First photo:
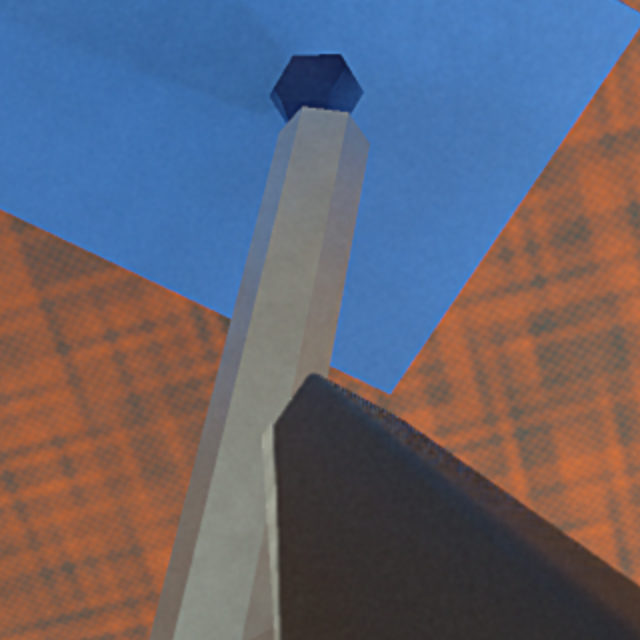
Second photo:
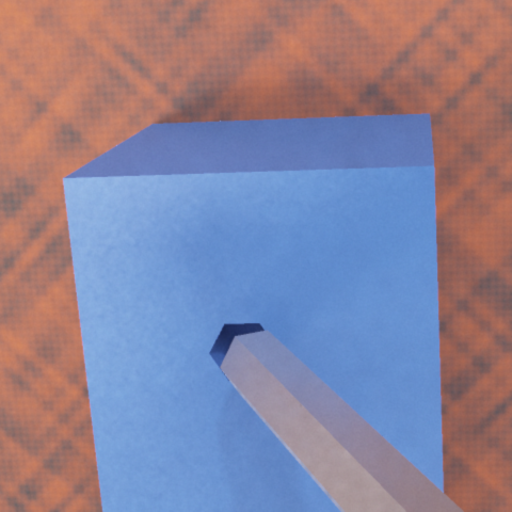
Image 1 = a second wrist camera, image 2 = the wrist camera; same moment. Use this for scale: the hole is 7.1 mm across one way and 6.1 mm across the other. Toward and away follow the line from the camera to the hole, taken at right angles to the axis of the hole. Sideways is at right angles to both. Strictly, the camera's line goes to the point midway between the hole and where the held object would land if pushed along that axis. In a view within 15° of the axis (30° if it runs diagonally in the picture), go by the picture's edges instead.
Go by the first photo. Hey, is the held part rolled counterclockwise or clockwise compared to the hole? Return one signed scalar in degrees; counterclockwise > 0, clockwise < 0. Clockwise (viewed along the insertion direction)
-2
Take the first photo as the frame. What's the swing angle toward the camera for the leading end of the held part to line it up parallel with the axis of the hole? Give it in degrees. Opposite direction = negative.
-18
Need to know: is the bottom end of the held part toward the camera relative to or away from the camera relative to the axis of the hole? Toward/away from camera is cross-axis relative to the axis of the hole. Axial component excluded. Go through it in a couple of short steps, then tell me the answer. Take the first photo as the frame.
The first photo: leading end at [325, 134], hole at [316, 94]
The second photo: leading end at [251, 359], hole at [244, 352]
Let g be the gap along the axis, d the offset away from the first photo's camera, and s the offset to the right in the first photo
s ≈ -0.6 mm
In the first photo it looks 2.9 mm out along the axis: 0.33 g + 0.94 d + 0.01 s = 2.9
In the second photo it looks 0.3 mm out along the axis: 0.41 g - 0.89 d - 0.19 s = 0.3
Solving: g = 4.1 mm, d = 1.7 mm
So: away
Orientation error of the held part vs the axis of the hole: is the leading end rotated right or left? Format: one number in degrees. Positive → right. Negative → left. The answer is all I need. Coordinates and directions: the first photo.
+24
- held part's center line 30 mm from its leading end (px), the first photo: [242, 512]
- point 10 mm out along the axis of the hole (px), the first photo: [336, 140]
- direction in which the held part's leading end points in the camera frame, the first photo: [0.26, -0.68, 0.68]
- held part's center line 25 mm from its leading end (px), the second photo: [369, 482]
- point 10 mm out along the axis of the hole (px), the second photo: [225, 395]
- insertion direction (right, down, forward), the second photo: [0.06, -0.24, 0.97]
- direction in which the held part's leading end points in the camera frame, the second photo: [-0.44, -0.22, 0.87]
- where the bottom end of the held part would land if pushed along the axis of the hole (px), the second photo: [257, 343]
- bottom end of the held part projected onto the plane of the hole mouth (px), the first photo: [317, 116]
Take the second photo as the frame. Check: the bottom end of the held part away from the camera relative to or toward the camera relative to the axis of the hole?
toward
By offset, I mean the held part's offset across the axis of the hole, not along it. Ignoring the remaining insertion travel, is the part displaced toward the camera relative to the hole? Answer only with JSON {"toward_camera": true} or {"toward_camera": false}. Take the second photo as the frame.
{"toward_camera": true}
